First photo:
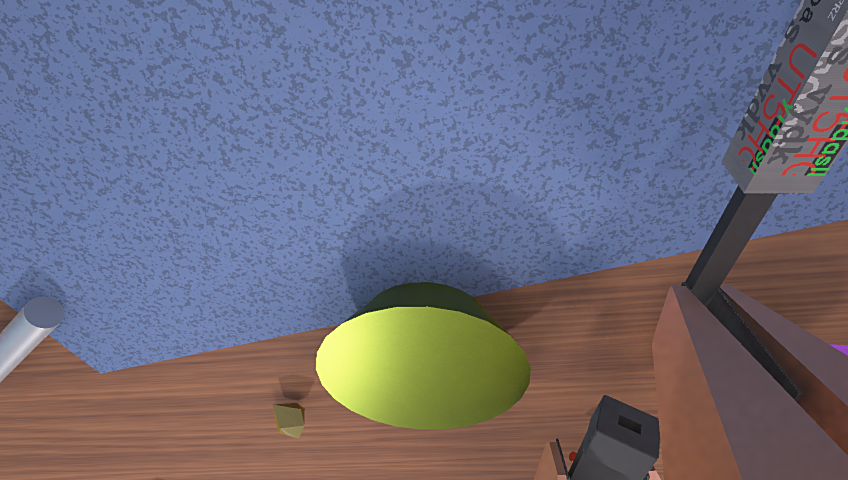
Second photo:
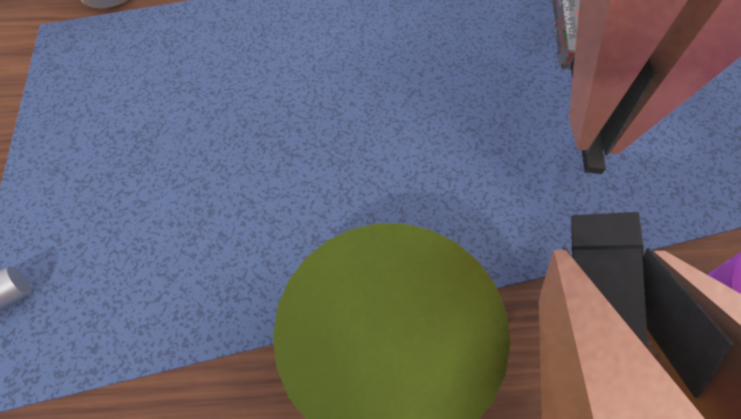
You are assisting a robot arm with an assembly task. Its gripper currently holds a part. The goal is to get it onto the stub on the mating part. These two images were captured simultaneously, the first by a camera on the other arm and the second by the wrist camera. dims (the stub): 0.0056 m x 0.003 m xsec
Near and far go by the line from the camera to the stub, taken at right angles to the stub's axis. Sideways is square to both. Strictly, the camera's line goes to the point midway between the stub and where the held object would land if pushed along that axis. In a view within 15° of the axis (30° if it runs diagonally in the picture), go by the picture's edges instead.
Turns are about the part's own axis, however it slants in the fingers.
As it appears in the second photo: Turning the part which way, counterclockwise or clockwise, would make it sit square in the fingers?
clockwise
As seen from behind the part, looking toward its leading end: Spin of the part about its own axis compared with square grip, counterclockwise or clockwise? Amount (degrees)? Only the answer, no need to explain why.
counterclockwise, 24°
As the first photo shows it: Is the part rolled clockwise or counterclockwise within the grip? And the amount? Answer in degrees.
clockwise, 24°
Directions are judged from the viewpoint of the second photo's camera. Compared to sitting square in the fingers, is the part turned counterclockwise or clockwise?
counterclockwise
